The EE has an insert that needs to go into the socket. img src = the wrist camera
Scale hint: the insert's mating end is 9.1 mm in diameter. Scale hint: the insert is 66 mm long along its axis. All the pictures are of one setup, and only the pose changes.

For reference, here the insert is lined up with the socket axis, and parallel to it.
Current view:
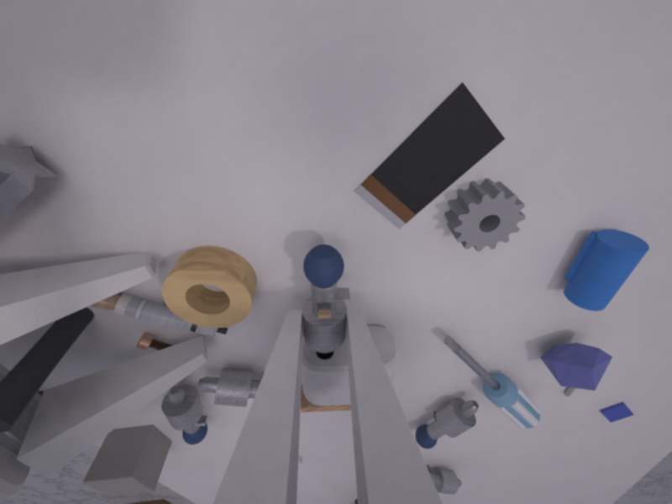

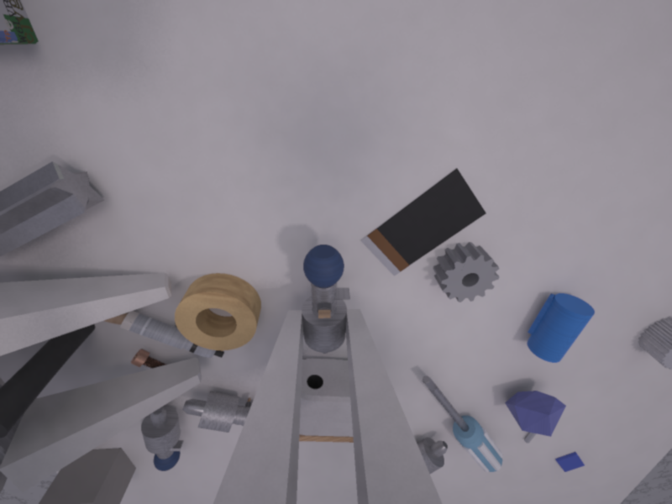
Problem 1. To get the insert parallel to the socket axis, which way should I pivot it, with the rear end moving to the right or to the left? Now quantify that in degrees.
right, 6.7°
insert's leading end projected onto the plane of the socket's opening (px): (319, 381)
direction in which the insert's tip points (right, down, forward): [-0.01, 0.80, 0.60]

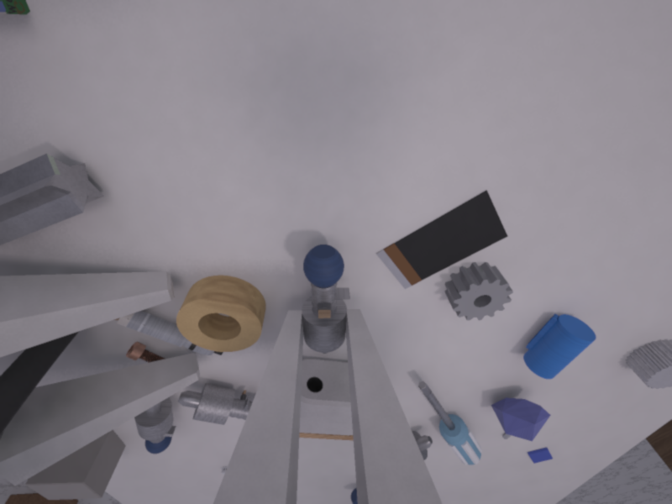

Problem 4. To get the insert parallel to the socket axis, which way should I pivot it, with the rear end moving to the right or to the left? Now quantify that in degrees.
right, 11.7°
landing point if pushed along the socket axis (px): (315, 378)
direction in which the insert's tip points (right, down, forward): [-0.01, 0.80, 0.60]

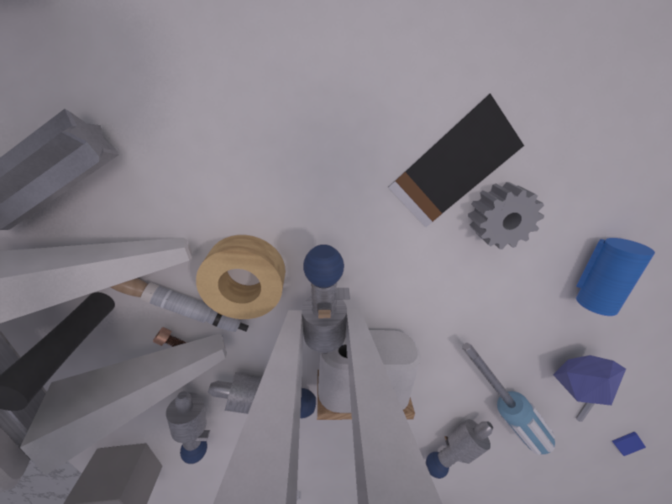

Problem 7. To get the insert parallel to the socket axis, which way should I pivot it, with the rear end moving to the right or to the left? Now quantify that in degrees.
right, 2.5°
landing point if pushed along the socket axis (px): (324, 350)
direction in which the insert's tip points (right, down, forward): [-0.01, 0.80, 0.60]

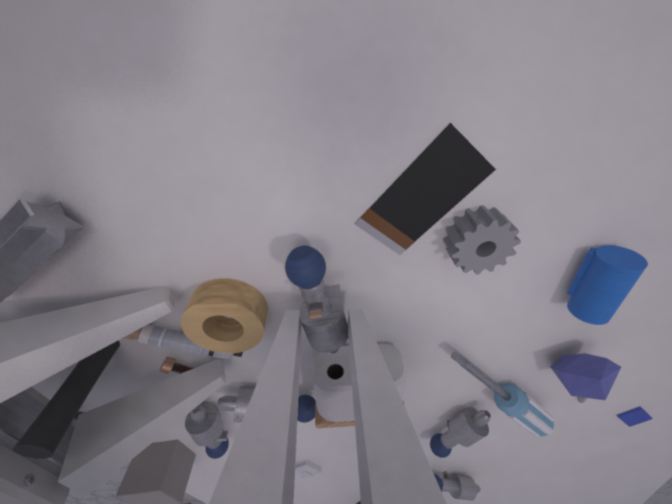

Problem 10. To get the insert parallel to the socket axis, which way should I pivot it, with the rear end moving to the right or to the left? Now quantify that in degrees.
right, 8.9°
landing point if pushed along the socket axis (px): (335, 368)
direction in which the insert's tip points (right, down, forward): [0.20, 0.79, 0.58]
